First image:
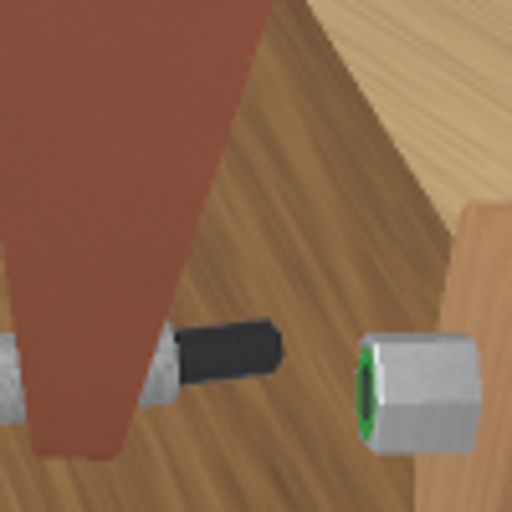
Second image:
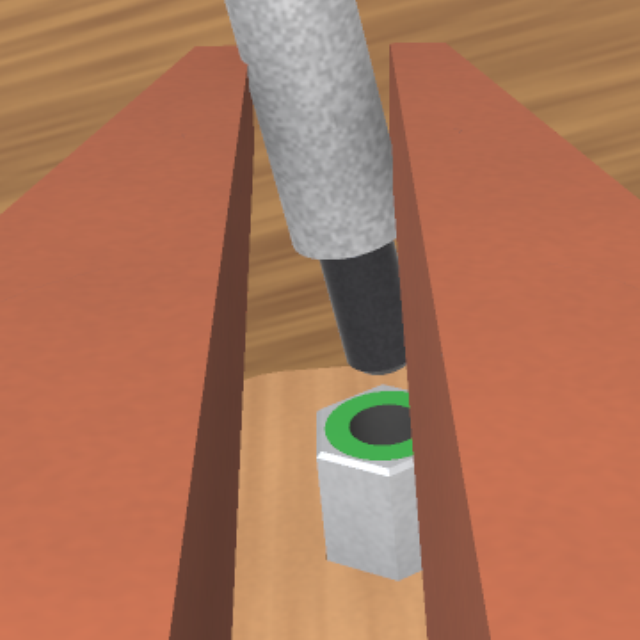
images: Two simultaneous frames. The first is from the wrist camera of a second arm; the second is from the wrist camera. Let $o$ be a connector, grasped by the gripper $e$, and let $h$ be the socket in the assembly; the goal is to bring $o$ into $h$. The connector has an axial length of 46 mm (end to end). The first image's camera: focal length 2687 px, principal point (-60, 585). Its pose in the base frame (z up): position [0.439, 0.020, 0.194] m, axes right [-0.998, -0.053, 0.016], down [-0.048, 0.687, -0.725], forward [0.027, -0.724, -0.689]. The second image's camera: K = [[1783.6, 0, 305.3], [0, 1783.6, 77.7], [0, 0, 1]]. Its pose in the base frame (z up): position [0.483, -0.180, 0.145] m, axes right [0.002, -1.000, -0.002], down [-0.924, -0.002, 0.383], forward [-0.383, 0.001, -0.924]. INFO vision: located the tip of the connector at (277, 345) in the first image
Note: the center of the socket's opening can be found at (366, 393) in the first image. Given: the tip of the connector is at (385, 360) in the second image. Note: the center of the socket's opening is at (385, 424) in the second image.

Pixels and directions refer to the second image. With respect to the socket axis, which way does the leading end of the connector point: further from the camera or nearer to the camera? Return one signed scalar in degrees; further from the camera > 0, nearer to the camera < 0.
-1

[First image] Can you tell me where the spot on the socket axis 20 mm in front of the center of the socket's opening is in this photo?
(163, 395)

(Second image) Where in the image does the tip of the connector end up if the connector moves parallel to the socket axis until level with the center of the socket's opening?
(394, 467)

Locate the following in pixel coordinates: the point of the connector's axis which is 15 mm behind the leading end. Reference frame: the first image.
(126, 363)

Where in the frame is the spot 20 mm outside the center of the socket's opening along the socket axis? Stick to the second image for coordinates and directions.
(365, 195)

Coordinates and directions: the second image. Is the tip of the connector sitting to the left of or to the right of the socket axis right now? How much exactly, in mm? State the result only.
0 mm

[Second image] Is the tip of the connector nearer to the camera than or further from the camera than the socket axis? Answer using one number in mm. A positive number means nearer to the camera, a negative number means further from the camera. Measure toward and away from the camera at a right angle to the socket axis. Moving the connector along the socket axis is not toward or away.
6

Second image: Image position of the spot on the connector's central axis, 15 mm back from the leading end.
(337, 179)

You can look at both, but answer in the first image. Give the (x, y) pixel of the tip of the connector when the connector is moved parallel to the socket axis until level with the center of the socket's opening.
(372, 344)

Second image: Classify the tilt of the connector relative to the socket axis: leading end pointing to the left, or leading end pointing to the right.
Right

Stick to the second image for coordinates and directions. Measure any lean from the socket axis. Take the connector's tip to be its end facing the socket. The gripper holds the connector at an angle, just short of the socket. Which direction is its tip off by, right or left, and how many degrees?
Right, 9 degrees
